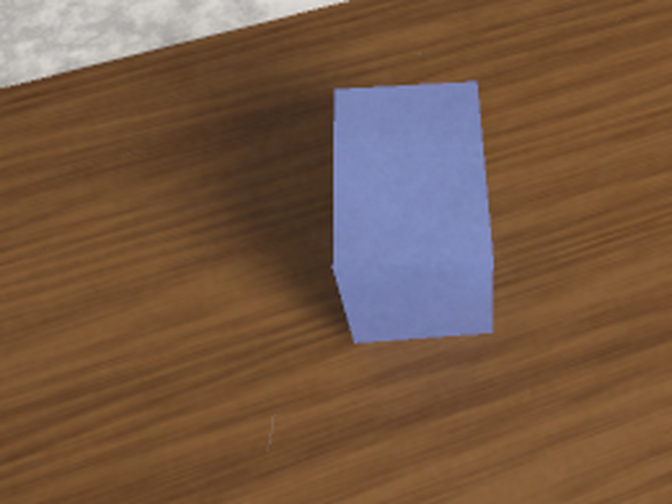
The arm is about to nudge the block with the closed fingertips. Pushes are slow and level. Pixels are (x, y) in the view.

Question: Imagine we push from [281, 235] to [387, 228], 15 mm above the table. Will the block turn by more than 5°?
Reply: No
